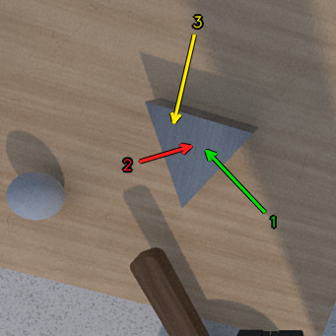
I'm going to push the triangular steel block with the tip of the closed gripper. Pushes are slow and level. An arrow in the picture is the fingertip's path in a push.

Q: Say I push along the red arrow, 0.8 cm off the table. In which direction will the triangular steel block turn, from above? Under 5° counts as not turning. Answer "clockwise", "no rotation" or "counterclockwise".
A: no rotation
